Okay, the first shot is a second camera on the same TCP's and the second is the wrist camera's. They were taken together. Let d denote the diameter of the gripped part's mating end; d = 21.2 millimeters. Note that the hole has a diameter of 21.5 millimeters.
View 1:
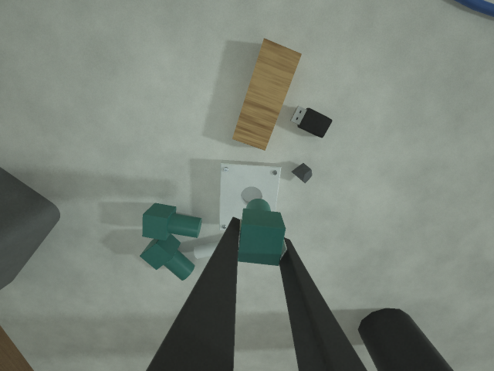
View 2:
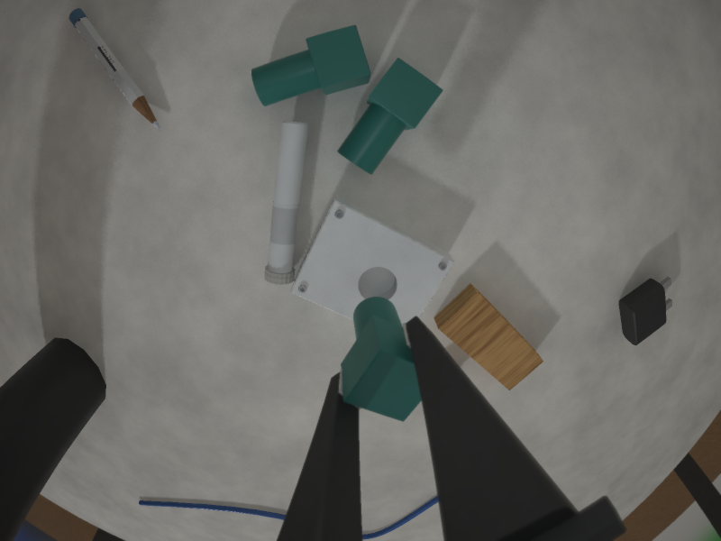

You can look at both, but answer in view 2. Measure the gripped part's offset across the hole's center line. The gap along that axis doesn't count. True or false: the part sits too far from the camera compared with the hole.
True
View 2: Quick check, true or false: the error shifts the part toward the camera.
False
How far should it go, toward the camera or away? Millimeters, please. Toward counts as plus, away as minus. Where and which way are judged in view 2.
+4 mm
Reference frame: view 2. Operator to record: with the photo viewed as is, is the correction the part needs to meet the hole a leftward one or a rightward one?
Rightward
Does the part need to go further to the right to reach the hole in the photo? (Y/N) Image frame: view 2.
Y
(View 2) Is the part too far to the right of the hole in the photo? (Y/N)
N
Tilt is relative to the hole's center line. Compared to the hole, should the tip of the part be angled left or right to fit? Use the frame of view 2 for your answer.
Right.
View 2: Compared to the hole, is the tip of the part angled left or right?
Left.
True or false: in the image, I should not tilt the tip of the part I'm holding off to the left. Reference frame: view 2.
True
